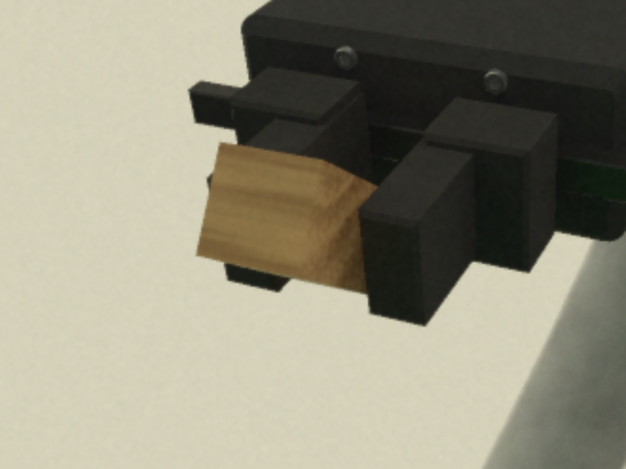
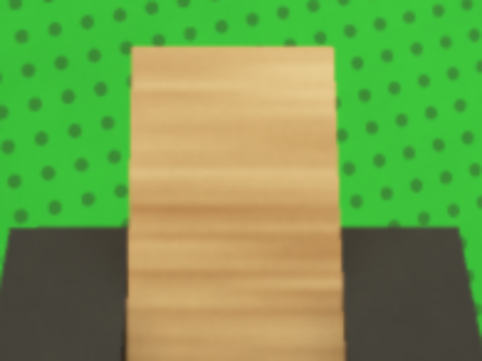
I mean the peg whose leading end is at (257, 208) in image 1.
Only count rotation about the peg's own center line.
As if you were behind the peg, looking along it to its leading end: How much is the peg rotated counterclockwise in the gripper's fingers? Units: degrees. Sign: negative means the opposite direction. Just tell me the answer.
-1
